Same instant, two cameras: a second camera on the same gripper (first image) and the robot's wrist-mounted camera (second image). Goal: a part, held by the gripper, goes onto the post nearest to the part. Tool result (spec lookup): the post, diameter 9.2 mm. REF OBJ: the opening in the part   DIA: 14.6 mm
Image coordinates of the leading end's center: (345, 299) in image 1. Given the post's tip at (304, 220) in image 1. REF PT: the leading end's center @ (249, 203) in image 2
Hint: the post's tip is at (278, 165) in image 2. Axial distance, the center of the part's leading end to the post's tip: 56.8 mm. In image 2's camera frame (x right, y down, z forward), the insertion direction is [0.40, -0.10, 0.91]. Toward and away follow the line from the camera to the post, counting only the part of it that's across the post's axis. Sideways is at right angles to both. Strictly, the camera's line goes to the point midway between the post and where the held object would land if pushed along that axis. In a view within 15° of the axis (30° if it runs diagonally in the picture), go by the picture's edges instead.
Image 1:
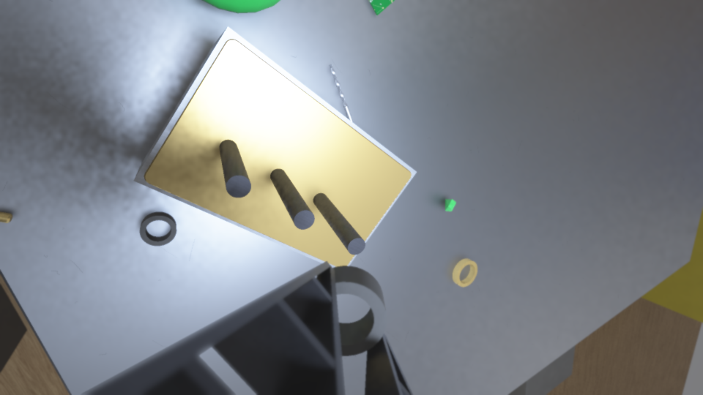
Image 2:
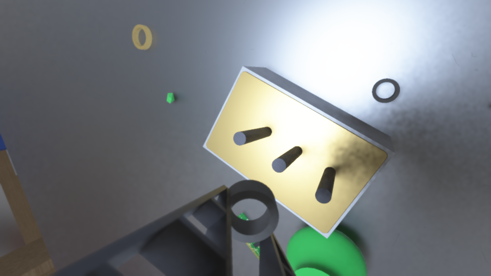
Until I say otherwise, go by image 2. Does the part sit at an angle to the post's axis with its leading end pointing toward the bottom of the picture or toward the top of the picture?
Up
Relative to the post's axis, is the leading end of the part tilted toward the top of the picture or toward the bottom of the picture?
Up
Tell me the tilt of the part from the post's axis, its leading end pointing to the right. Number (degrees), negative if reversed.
-23
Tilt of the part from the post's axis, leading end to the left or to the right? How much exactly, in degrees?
Left, 23 degrees
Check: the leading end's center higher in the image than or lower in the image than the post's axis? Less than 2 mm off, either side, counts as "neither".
Lower
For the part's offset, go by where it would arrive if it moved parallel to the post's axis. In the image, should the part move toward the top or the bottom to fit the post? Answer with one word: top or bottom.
top
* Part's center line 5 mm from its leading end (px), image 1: (345, 310)
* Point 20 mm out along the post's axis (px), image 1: (318, 243)
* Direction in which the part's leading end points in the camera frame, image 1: [0.00, -0.24, 0.97]
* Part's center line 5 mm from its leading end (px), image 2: (249, 210)
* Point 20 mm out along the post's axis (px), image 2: (269, 173)
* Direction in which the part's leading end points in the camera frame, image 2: [0.00, -0.24, 0.97]
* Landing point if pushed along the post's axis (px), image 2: (284, 170)
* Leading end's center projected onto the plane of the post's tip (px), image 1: (296, 214)
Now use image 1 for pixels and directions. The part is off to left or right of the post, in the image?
Left
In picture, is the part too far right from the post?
No
